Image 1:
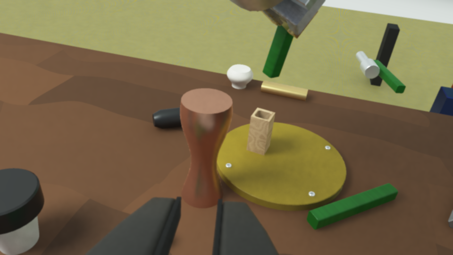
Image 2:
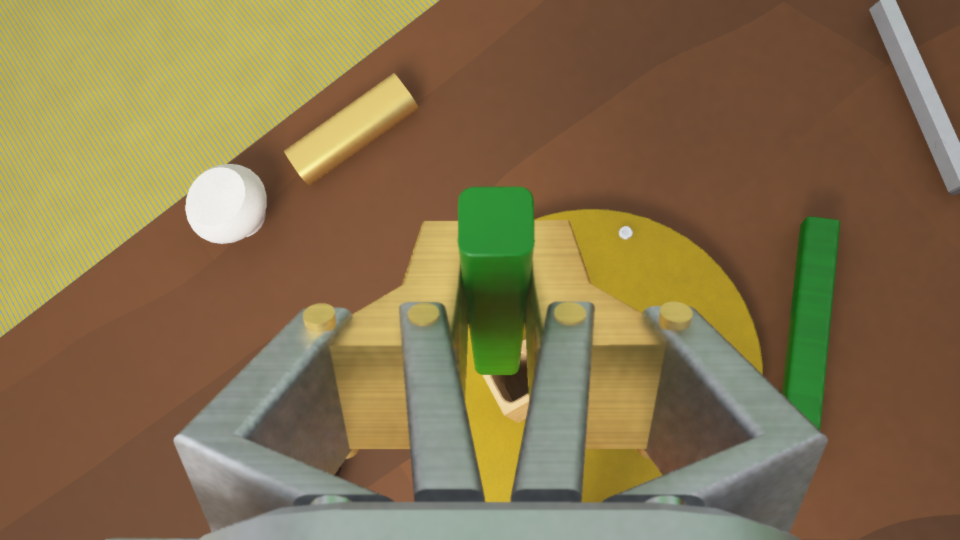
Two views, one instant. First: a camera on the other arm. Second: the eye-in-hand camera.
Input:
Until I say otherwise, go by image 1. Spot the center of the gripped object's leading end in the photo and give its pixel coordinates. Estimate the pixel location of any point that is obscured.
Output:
(270, 74)
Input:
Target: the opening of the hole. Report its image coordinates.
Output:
(263, 114)
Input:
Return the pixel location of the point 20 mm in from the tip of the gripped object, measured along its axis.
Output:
(278, 50)
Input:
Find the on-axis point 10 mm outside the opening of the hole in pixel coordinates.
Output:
(264, 104)
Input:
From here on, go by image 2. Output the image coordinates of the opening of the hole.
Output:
(514, 376)
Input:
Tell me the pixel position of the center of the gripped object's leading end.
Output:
(496, 353)
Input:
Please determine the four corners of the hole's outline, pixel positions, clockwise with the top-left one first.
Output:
(487, 369), (522, 349), (542, 384), (506, 405)
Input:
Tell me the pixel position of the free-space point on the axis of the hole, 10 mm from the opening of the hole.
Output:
(510, 372)
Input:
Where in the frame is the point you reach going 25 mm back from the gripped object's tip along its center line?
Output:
(496, 324)
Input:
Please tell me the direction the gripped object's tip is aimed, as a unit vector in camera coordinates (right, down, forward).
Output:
[0.02, 0.35, 0.94]
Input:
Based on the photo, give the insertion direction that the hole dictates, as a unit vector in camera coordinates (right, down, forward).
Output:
[0.17, 0.26, 0.95]
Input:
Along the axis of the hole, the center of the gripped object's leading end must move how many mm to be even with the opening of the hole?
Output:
37 mm
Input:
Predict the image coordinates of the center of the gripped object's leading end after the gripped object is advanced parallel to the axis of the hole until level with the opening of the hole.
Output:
(515, 372)
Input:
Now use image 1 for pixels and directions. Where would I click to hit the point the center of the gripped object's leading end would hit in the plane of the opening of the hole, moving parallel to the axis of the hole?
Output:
(264, 114)
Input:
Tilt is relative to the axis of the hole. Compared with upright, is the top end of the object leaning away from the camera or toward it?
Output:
toward
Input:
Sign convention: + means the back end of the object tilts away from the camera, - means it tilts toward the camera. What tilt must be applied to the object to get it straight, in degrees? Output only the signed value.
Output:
+2
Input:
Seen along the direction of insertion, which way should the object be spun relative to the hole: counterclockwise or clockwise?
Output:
It should be spun counterclockwise.
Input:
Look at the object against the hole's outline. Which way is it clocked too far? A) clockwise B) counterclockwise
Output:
A
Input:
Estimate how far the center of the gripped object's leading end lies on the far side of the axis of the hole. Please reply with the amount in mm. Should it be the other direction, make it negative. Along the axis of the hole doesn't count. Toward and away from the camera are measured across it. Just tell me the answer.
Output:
1
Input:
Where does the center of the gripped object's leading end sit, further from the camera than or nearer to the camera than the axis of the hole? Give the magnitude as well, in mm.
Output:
further, 1 mm
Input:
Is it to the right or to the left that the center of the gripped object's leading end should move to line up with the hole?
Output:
left
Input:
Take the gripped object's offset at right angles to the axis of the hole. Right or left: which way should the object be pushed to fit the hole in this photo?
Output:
It should be pushed to the left.
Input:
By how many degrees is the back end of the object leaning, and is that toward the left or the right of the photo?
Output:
9°, toward the right.
